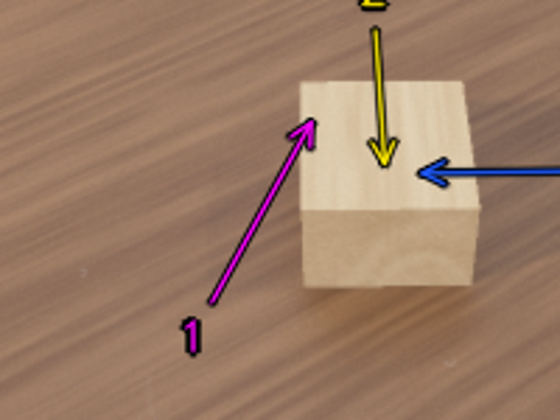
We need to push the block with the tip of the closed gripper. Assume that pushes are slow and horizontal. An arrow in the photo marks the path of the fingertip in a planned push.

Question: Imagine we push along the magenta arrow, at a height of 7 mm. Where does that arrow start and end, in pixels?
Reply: From [211, 302] to [311, 122]

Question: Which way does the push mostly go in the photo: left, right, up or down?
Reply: up

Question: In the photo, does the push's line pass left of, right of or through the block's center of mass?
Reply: Left of it

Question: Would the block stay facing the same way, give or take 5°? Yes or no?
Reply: No
